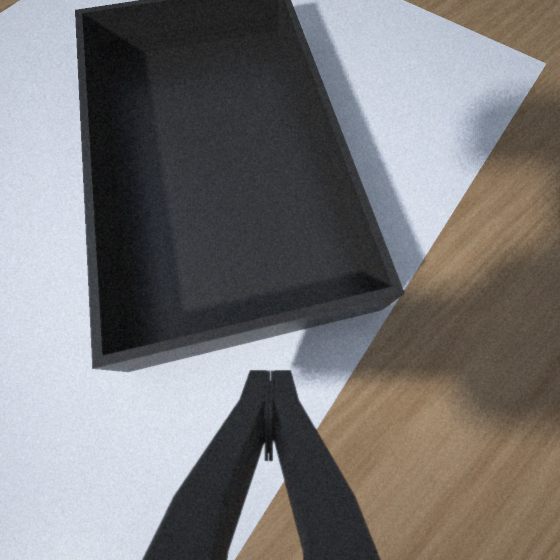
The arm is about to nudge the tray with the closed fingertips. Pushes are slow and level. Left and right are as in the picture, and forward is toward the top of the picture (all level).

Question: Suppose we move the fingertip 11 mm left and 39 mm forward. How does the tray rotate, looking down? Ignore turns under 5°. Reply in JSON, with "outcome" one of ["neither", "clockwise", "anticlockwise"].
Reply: {"outcome": "neither"}

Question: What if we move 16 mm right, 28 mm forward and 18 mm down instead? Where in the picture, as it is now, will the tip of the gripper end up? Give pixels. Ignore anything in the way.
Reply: (306, 325)

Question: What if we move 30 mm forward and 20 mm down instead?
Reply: (272, 321)

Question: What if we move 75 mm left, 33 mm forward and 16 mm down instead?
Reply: (110, 314)

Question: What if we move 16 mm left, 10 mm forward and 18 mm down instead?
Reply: (236, 365)

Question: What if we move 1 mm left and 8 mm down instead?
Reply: (268, 389)
